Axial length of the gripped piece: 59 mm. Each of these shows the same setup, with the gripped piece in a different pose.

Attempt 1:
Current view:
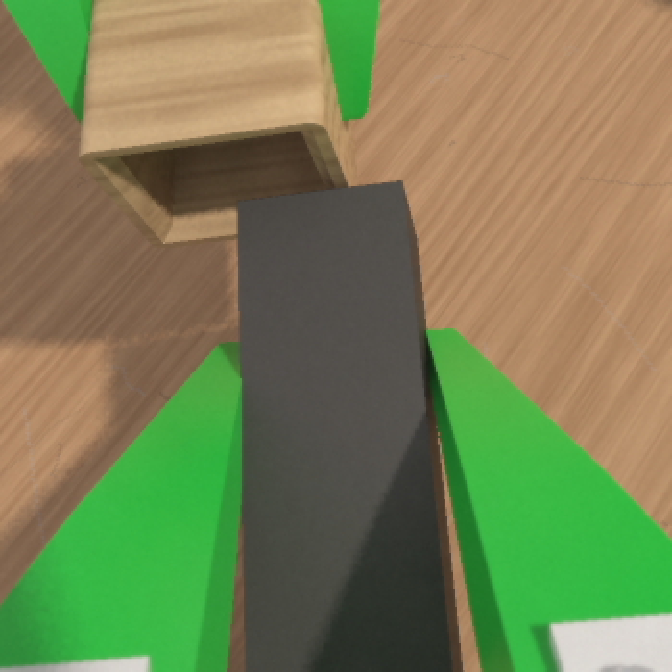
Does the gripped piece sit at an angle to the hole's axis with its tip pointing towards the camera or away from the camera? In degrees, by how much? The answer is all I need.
towards, 3°
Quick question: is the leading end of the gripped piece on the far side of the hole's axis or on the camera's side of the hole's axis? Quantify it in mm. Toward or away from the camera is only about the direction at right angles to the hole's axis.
far side, 7 mm
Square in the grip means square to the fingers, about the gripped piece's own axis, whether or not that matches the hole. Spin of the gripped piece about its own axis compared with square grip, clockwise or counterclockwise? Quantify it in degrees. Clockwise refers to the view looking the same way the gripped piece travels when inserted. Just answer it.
counterclockwise, 8°
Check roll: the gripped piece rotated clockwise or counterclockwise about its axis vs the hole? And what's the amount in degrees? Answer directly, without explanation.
clockwise, 1°
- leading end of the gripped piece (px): (332, 220)
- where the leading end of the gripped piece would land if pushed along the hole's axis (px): (331, 209)

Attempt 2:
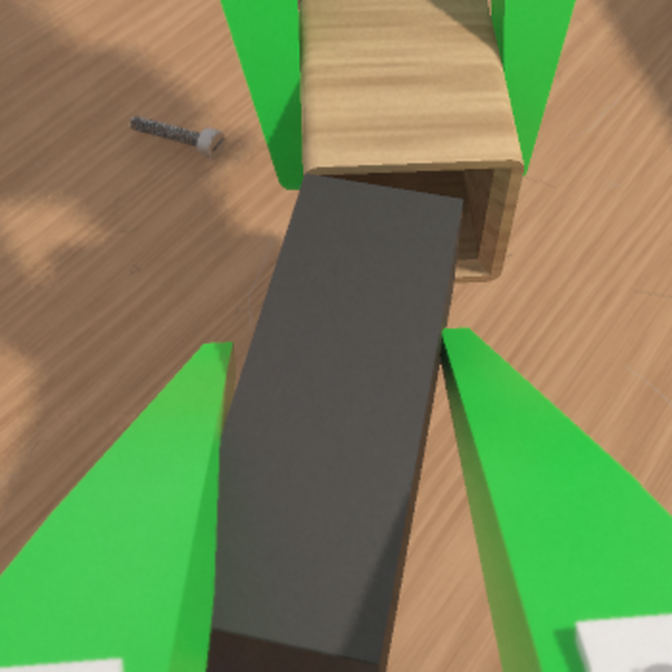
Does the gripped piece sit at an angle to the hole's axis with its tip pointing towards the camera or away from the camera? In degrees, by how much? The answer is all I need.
away, 1°
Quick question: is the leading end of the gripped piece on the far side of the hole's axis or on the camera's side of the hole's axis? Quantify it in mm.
camera's side, 5 mm
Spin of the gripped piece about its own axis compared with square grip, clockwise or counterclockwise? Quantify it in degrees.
0°
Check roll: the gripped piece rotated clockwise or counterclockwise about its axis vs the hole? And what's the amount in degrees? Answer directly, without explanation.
counterclockwise, 2°
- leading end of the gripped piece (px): (382, 232)
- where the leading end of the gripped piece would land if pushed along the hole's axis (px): (381, 214)

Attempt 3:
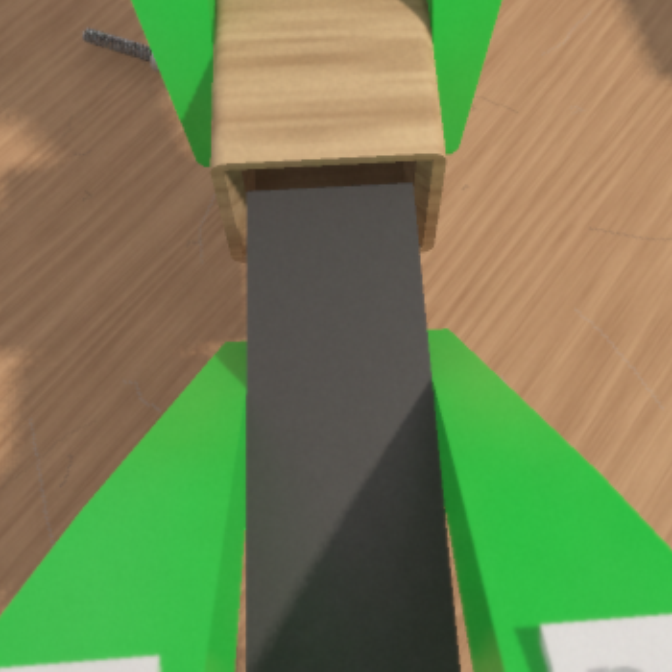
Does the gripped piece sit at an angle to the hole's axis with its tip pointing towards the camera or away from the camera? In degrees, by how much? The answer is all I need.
0°
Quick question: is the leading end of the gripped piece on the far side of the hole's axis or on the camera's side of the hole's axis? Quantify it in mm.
0 mm
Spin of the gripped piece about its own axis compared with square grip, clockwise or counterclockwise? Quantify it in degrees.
0°
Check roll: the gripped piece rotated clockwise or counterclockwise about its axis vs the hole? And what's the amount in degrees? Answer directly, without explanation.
0°
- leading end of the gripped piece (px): (332, 223)
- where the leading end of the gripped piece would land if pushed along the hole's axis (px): (331, 212)

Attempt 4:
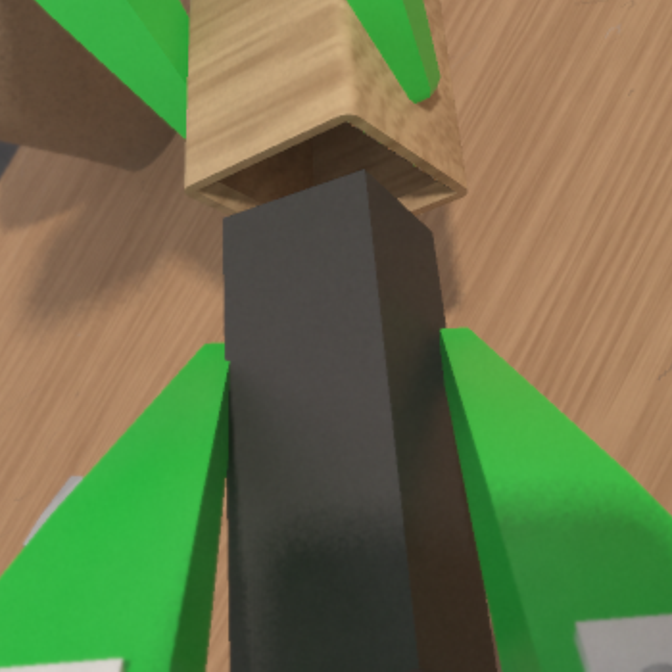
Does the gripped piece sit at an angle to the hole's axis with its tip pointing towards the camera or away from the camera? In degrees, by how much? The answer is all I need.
away, 1°
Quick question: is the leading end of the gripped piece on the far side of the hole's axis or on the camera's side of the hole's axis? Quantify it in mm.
camera's side, 2 mm
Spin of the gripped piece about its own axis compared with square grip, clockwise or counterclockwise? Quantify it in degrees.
counterclockwise, 27°
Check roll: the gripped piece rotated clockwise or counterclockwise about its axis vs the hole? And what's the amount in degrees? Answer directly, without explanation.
clockwise, 9°
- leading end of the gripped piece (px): (331, 224)
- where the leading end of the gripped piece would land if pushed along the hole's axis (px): (328, 184)

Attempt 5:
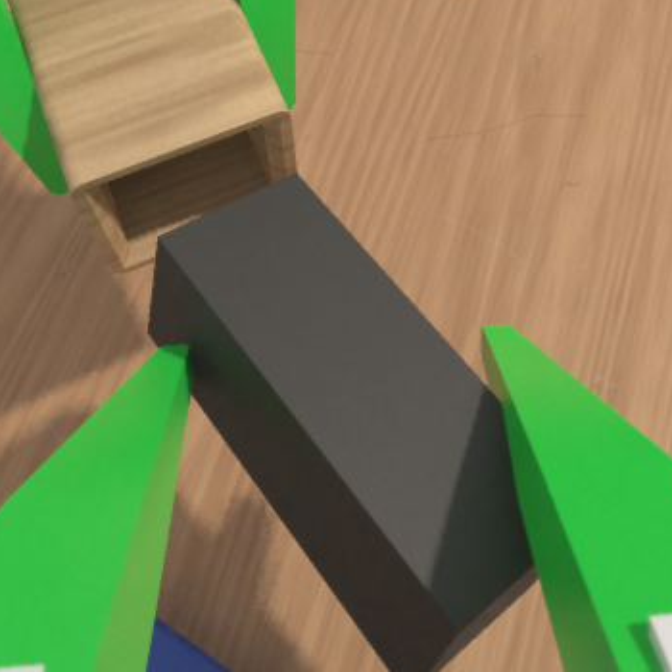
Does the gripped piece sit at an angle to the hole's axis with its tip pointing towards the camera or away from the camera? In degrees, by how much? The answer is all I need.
away, 4°
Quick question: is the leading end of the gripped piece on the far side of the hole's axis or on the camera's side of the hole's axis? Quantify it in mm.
camera's side, 3 mm
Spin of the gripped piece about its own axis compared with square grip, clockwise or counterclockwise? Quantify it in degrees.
clockwise, 15°
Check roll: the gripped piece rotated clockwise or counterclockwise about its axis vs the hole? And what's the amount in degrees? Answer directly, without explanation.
clockwise, 18°
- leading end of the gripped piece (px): (220, 252)
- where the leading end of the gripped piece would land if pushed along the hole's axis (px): (196, 190)

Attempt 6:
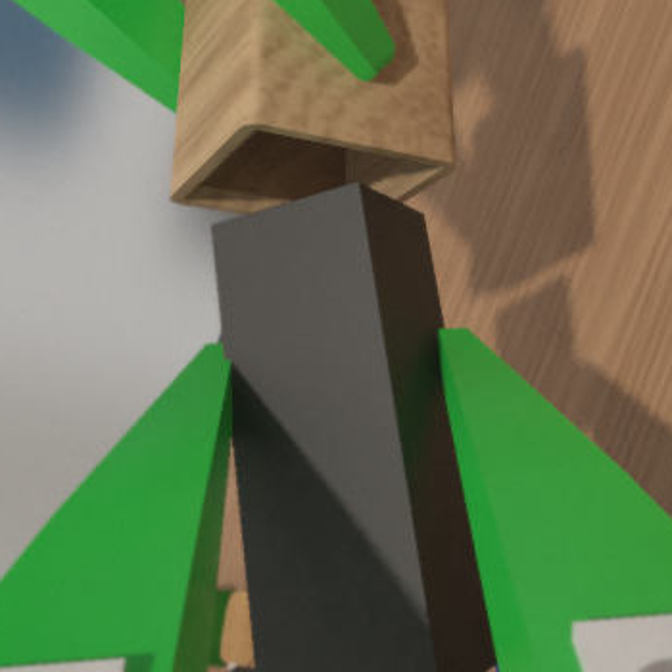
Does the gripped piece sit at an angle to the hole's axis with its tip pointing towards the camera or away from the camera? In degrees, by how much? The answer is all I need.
towards, 4°
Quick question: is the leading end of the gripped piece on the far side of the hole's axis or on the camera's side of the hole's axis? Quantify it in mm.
far side, 1 mm
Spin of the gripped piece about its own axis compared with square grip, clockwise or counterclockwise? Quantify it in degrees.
counterclockwise, 26°
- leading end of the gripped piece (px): (321, 218)
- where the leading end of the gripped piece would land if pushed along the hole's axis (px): (322, 187)

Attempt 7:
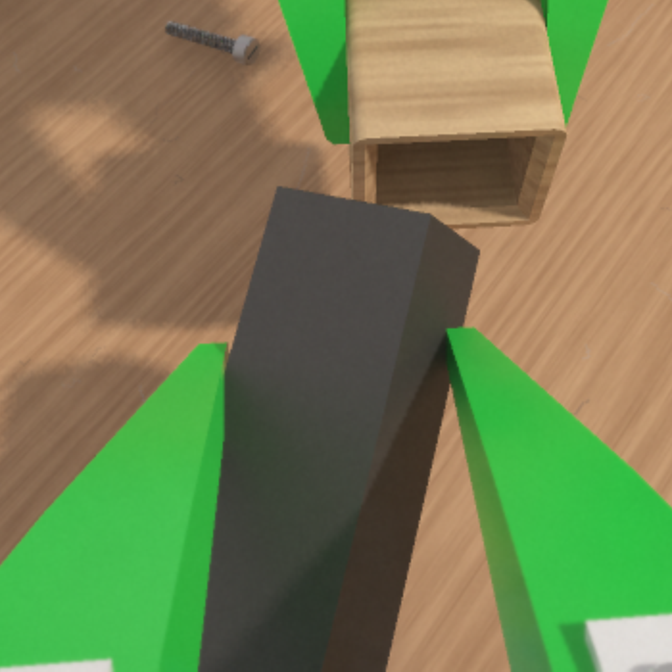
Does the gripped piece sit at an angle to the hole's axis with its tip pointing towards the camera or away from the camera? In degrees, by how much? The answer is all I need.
towards, 17°
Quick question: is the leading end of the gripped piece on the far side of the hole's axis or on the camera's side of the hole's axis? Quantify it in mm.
camera's side, 15 mm
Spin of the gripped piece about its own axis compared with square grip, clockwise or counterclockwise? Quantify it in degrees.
counterclockwise, 24°
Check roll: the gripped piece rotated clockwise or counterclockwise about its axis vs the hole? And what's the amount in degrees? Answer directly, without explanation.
counterclockwise, 21°
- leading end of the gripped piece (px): (382, 218)
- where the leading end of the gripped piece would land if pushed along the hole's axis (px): (376, 143)

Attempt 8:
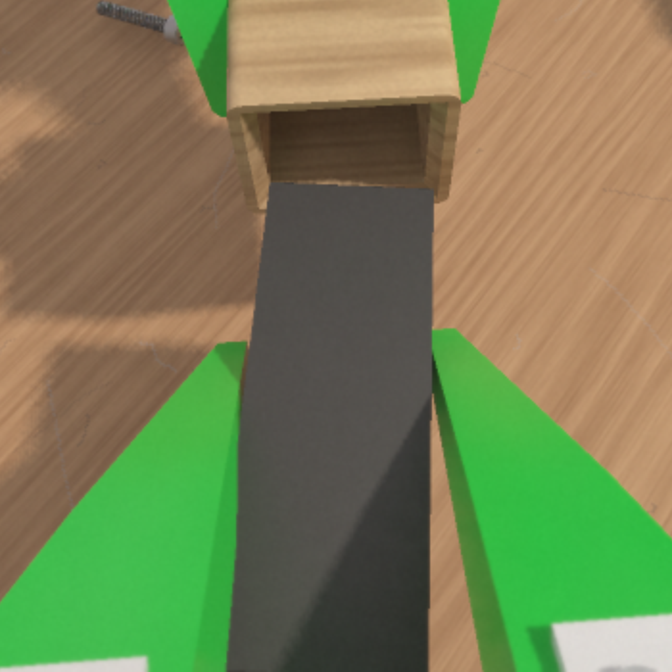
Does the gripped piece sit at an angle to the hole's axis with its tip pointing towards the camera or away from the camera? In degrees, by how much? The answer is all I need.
away, 3°
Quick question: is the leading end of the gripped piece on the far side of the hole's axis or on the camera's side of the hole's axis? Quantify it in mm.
far side, 5 mm
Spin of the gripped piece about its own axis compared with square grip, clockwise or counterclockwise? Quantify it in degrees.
0°
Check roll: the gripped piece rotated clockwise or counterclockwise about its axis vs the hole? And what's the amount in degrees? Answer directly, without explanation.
clockwise, 1°
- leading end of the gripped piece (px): (352, 225)
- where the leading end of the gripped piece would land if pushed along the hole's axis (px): (349, 175)
